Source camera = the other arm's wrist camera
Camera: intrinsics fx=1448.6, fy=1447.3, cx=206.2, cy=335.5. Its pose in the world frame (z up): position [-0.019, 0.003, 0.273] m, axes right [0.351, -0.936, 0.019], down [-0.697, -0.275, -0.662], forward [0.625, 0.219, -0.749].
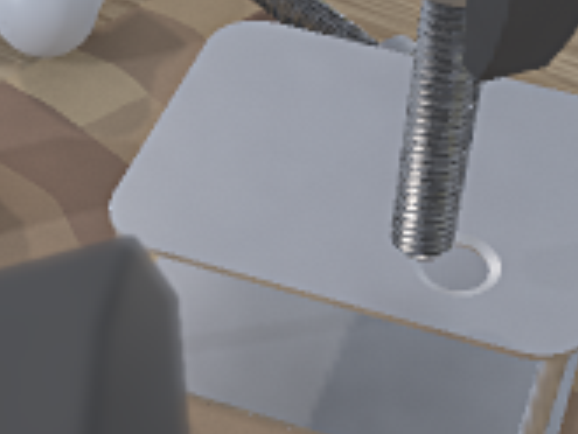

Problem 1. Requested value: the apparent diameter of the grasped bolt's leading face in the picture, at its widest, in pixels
63 px

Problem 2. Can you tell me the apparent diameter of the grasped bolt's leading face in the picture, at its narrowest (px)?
42 px

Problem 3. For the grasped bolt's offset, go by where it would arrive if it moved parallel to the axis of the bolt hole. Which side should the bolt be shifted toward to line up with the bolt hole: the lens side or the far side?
the far side

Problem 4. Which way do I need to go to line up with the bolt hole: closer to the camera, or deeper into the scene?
Deeper into the scene.

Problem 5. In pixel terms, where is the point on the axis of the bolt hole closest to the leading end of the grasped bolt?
(465, 218)

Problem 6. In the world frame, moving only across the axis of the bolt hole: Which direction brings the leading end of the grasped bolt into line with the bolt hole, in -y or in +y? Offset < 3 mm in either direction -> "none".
-y

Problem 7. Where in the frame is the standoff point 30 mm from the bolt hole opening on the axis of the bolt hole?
(481, 146)

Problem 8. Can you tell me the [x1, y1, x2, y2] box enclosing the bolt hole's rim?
[422, 239, 490, 288]

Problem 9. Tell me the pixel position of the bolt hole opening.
(456, 263)

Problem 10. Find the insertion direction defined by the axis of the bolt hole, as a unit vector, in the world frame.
[0.00, 0.00, -1.00]

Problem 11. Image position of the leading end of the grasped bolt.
(421, 240)

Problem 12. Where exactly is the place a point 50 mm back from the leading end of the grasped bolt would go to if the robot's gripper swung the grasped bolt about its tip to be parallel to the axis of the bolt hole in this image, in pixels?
(462, 17)

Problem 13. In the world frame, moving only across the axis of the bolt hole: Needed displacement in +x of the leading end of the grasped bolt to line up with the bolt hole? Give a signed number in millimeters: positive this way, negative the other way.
9

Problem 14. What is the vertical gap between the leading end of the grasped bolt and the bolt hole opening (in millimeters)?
12 mm

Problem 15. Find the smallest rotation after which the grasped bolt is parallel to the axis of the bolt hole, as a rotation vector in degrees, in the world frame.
[1, -2, 0]
